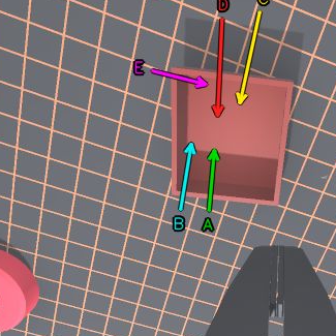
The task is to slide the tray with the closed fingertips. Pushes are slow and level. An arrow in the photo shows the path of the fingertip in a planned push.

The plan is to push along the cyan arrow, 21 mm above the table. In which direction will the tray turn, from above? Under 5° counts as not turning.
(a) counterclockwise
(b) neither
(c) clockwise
c
